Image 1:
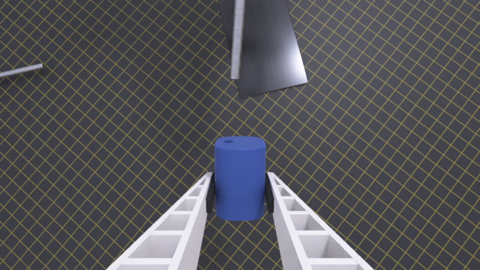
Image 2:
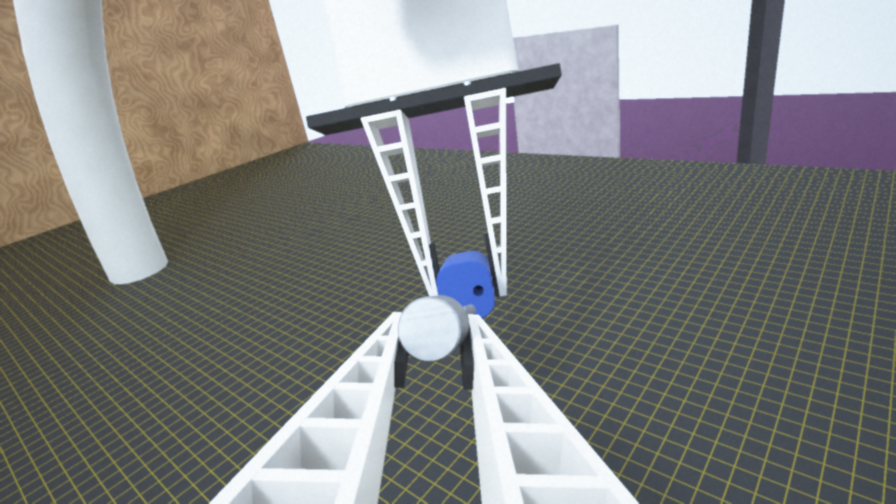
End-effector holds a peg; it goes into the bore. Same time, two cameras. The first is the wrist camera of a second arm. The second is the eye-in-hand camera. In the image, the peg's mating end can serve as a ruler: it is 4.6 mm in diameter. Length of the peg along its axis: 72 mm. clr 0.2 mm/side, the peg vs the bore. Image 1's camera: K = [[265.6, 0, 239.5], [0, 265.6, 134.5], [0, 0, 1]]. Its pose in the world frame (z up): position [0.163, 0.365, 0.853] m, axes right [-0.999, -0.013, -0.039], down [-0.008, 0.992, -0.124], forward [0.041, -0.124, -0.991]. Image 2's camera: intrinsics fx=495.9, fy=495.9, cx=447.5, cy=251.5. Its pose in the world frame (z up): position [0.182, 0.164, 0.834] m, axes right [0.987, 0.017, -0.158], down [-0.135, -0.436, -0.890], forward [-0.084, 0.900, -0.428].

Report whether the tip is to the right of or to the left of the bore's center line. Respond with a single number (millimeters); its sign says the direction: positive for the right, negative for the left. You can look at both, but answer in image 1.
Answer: 3
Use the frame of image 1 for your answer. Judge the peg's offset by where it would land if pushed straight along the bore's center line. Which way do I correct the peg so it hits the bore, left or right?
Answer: left
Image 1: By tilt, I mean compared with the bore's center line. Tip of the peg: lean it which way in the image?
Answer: Right
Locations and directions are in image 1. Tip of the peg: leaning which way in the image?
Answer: Left
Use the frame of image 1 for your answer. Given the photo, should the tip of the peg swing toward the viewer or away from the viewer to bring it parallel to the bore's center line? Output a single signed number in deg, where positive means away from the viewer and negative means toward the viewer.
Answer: -11
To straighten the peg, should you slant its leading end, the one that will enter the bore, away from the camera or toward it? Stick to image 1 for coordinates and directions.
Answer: toward
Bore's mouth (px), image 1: (228, 141)
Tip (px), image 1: (234, 78)
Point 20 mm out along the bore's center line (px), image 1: (227, 100)
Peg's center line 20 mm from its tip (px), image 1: (237, 33)
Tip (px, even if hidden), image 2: (470, 310)
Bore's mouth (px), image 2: (478, 290)
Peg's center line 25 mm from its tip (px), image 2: (459, 315)
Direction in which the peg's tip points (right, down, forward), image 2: [0.18, 0.05, 0.98]
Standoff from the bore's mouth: 30 mm
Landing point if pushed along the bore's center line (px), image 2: (471, 293)
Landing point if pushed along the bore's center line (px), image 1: (234, 141)
